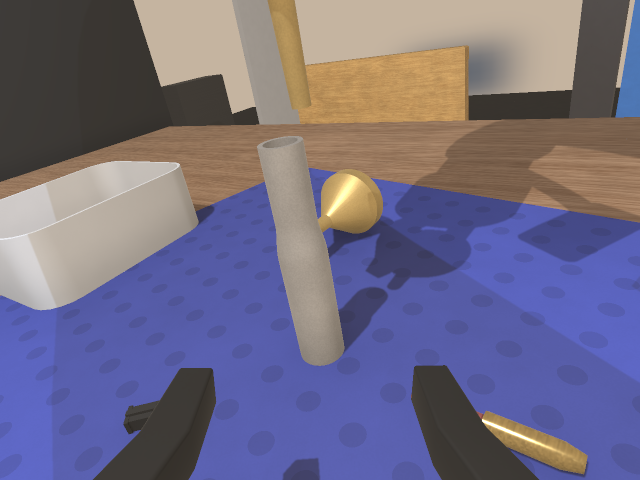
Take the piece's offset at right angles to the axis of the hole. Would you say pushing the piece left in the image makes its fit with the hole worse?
No
